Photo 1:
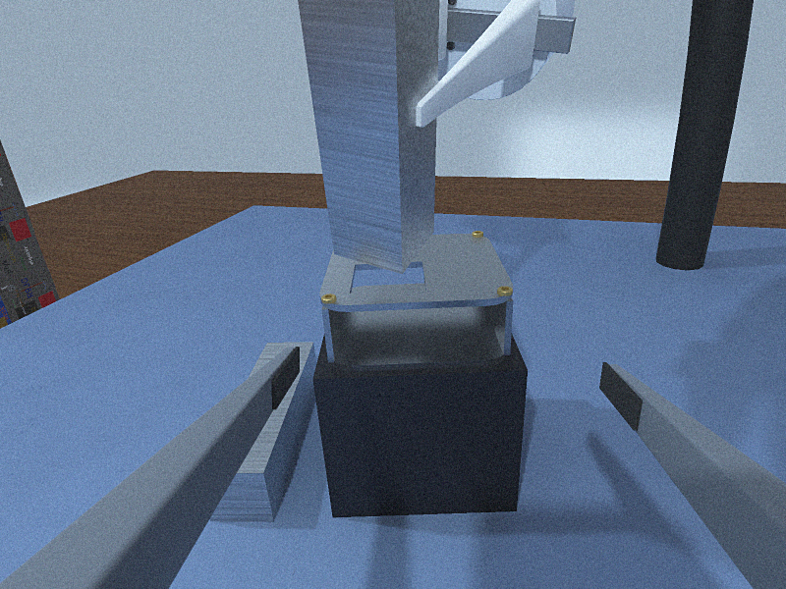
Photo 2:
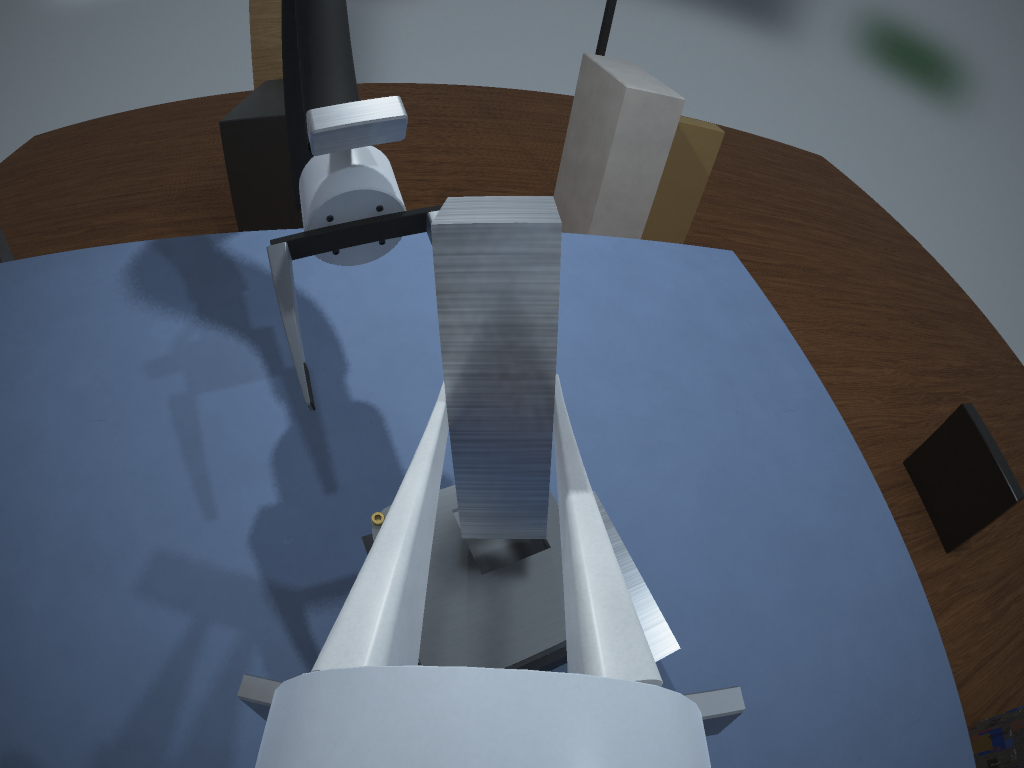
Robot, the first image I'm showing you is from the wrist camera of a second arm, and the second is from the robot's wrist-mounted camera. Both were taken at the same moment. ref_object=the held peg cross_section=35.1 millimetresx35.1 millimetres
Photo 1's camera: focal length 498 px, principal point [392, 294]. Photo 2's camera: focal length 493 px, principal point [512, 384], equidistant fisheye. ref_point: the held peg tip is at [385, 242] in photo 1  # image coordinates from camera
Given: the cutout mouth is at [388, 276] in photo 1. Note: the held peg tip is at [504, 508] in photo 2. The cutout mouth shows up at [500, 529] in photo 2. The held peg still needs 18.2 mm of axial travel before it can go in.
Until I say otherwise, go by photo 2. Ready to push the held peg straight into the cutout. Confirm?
Not yet. Swing the held peg's back end 11 deg to the right and 13 deg toward the viewer, pivoting on its bottom. Turn it 27 deg anticlockwise, as seen from its back end. Move the held peg 0.9 mm to the right and 1.9 mm toward the viewer. Then guide it straight in.
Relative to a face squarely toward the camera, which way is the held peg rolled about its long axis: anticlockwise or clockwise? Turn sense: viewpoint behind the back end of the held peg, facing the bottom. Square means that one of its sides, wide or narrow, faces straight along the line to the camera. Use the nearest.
Clockwise
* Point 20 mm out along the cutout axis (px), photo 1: [385, 237]
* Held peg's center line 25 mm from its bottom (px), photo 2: [503, 467]
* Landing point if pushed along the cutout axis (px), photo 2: [500, 525]
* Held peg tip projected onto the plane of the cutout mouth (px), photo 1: [387, 278]
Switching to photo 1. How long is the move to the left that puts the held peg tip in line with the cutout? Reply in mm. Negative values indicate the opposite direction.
-0.6
